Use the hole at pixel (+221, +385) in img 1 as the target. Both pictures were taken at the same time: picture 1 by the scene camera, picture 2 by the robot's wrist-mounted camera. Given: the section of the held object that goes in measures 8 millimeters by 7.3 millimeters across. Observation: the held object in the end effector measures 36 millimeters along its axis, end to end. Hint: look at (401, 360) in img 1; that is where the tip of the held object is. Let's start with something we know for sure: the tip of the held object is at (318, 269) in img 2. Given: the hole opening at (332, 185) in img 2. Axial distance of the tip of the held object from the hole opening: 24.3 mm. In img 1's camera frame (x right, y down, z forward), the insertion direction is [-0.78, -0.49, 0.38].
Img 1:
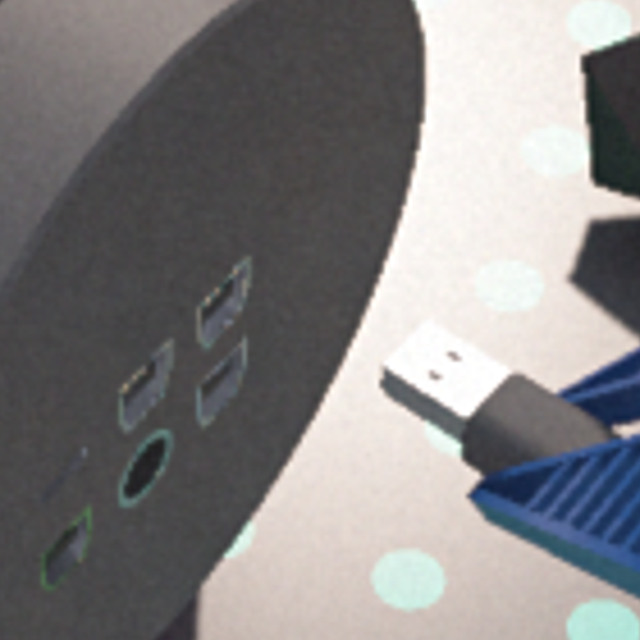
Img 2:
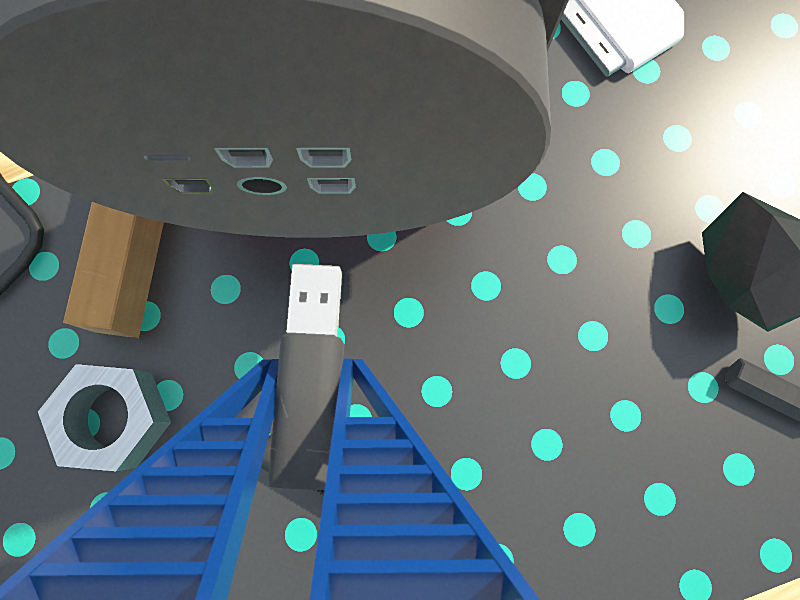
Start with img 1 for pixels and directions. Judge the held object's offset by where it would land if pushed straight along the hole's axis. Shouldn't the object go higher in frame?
No
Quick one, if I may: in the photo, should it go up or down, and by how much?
Down, 12.9 mm
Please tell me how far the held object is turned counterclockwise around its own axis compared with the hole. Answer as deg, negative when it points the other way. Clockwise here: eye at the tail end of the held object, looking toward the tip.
1
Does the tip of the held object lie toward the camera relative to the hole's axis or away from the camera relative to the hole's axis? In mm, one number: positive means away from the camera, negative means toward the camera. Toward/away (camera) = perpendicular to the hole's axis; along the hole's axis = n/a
-19.4
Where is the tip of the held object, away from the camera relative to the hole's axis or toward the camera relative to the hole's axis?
toward
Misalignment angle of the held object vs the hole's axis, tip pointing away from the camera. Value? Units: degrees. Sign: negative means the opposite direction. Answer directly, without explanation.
2
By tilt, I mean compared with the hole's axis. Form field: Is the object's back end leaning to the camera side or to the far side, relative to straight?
The back end leans 2° to the camera side.
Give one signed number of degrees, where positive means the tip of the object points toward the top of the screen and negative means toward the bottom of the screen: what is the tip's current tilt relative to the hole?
3
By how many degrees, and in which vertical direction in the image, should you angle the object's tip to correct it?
3° down
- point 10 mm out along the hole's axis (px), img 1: (289, 425)
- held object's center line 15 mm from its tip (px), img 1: (509, 429)
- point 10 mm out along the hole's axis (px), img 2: (332, 230)
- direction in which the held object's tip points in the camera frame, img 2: [0.05, -0.98, 0.19]
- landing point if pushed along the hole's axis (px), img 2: (321, 139)
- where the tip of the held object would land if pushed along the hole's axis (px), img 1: (225, 261)
